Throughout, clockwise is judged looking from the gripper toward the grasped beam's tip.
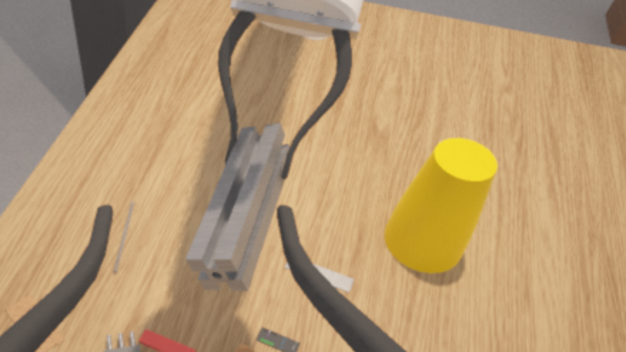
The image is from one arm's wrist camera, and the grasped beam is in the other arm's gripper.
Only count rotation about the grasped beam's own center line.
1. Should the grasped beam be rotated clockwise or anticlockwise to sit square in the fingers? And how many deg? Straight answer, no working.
Anticlockwise, 25°
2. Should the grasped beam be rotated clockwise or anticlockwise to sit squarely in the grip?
Anticlockwise
